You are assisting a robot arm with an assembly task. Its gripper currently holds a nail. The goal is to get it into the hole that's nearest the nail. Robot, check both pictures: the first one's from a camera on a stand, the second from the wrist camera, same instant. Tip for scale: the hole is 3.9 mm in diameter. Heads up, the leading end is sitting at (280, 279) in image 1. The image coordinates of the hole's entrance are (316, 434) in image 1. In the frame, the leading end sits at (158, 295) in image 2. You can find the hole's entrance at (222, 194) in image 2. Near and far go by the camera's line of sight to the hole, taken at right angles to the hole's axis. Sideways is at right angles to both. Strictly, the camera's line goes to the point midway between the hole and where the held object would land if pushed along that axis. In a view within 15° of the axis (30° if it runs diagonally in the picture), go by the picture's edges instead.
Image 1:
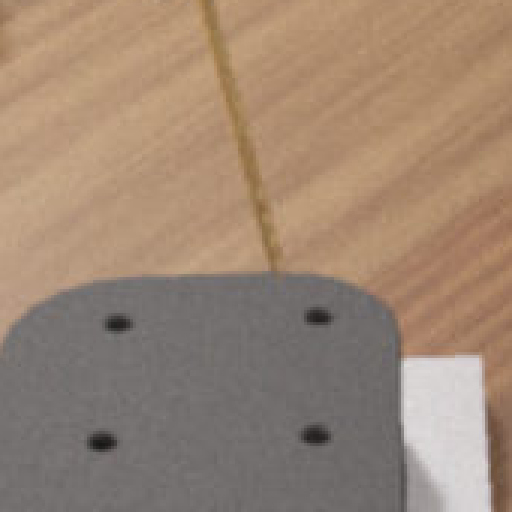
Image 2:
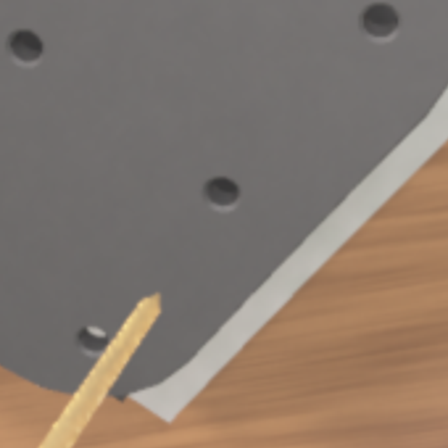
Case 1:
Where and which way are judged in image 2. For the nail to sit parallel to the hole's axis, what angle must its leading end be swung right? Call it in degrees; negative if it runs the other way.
-8

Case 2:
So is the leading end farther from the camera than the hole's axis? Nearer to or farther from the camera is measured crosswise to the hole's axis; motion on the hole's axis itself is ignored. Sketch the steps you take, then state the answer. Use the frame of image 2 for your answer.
Image 2: leading end at (158, 295), hole at (222, 194)
Image 1: leading end at (280, 279), hole at (316, 434)
Let g be the gap along the axis, d the offset away from image 2's camera, and s the offset to the right in image 2
s ≈ -3.3 mm
In image 2 it looks 11.8 mm out along the axis: 0.52 g + 0.85 d + 0.02 s = 11.8
In image 1 it looks 20.5 mm out along the axis: 0.81 g - 0.56 d + 0.18 s = 20.5
Solving: g = 25.1 mm, d = -1.4 mm
Final answer: No

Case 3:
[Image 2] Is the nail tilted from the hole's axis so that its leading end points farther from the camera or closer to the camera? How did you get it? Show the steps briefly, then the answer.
If it were straight, the nail would be seen about 36° from end-on
It's seen about 29° from end-on
Its back end leans 36 - 29 = 7° closer to the camera, so its leading end points farther from the camera
Final answer: Farther
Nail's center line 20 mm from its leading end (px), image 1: (243, 144)
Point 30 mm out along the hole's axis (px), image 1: (305, 247)
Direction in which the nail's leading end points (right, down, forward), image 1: [0.25, 0.85, 0.47]
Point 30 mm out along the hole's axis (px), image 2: (177, 343)
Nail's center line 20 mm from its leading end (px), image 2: (97, 385)
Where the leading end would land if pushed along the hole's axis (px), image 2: (199, 176)
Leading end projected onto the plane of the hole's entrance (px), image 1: (290, 434)

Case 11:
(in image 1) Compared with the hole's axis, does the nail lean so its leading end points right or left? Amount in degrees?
10° right

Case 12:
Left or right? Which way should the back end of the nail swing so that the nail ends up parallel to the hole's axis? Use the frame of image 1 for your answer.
Right
